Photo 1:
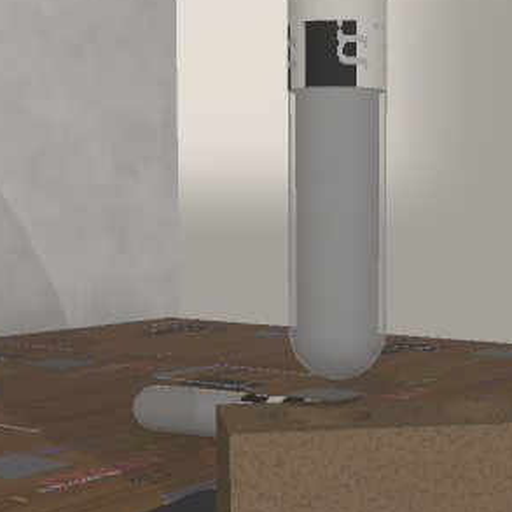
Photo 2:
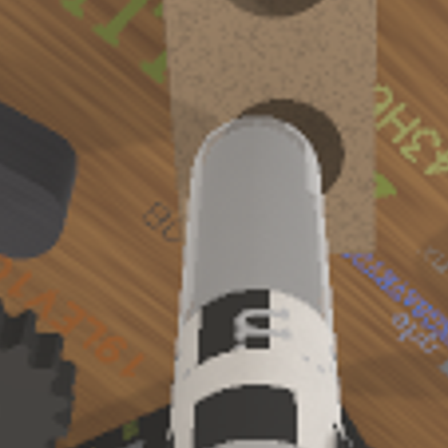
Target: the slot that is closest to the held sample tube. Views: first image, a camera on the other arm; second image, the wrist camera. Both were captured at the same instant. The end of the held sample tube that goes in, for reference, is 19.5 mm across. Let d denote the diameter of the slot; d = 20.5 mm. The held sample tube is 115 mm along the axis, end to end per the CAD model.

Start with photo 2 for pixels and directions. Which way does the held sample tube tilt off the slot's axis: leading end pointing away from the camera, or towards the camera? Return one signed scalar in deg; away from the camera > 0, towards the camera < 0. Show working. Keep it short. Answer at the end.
Leading end at [256, 151]
50 mm back along its center line: [255, 325]
If it were straight, that would be at [255, 325]
The difference has a component of 0.0 px away from the camera
At about 6.56 px/mm, that's 0.0 / 6.56 = 0.0 mm
Its back end leans asin(0.0 / 50) = 0° that way
So: 0
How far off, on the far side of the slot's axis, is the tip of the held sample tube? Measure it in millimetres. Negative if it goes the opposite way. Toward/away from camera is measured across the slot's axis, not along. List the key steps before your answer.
Photo 2: leading end at [256, 151], slot at [281, 155]
Photo 1: leading end at [337, 378], slot at [320, 415]
Let g be the gap along the axis, d the offset away from photo 2's camera, and s the offset to the right in photo 2
s ≈ -4.1 mm
In photo 2 it looks -0.7 mm out along the axis: 0.44 g + 0.9 d + 0.02 s = -0.7
In photo 1 it looks 7.5 mm out along the axis: 0.98 g - 0.03 d - 0.18 s = 7.5
Solving: g = 6.8 mm, d = -4.0 mm
So: -4.0
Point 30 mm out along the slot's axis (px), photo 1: [320, 264]
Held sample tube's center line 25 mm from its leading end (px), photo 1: [337, 254]
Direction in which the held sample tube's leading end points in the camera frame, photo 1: [0.00, 1.00, 0.09]
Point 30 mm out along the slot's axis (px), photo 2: [285, 246]
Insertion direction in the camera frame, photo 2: [0.00, -0.69, 0.73]
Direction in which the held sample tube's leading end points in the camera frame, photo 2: [0.00, -0.69, 0.73]
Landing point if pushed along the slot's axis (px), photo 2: [256, 133]
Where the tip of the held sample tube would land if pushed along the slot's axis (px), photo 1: [337, 411]
